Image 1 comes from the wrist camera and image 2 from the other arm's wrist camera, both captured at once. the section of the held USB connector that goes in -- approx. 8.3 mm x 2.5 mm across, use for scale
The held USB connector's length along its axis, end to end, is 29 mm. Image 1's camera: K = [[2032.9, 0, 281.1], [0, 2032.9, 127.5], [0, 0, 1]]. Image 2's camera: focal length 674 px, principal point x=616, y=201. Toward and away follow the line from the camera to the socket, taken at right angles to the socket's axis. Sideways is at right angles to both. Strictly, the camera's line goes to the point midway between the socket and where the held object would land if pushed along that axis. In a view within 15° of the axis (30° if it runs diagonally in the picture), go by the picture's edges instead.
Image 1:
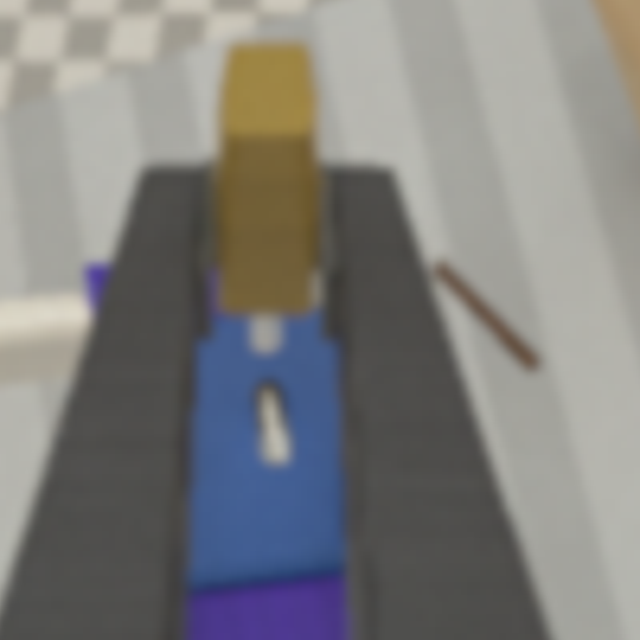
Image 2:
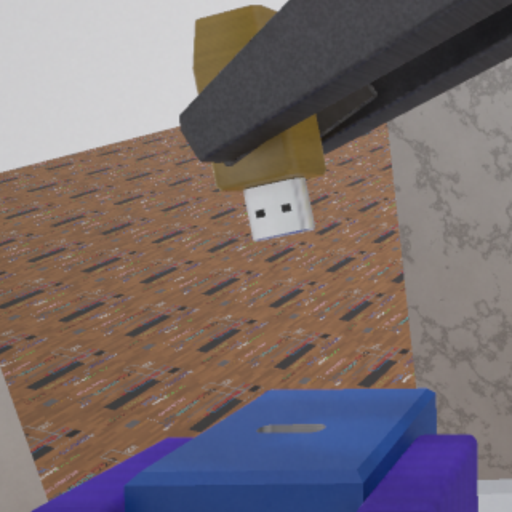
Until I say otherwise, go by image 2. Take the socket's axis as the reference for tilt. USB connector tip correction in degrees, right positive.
-9
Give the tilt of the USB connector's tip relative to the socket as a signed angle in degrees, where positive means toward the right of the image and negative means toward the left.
+9°
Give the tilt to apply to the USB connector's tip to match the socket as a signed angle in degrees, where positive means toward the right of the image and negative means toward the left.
-9°
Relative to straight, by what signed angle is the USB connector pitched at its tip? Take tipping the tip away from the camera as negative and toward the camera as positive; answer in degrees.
+7°
